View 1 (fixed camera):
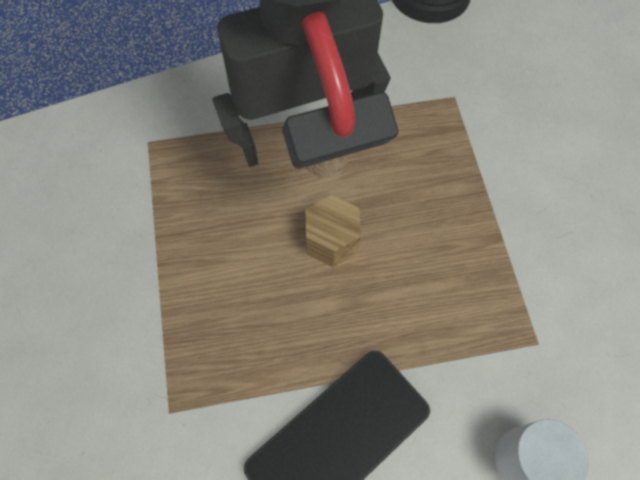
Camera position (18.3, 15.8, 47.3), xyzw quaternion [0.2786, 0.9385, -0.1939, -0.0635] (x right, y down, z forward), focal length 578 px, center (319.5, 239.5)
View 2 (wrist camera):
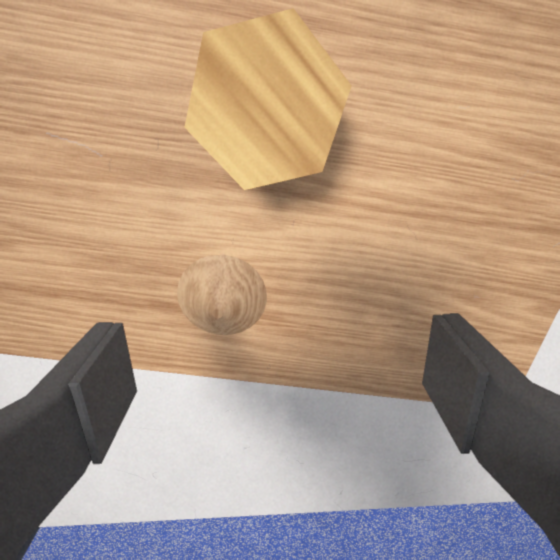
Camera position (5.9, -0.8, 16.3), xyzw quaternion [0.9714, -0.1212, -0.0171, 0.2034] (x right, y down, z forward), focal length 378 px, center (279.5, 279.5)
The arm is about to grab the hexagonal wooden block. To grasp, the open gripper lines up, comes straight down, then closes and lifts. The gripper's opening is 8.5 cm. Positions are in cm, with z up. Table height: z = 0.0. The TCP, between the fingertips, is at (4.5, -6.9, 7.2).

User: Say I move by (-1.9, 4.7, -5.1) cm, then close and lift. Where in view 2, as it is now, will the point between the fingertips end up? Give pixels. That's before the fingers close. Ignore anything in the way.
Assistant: (195, 181)

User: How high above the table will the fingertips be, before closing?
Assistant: 2.1 cm

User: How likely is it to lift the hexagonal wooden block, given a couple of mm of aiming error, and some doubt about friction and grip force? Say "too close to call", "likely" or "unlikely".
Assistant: unlikely

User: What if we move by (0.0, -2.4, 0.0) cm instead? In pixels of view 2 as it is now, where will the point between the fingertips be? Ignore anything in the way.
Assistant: (298, 416)

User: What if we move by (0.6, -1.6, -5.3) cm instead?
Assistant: (300, 308)
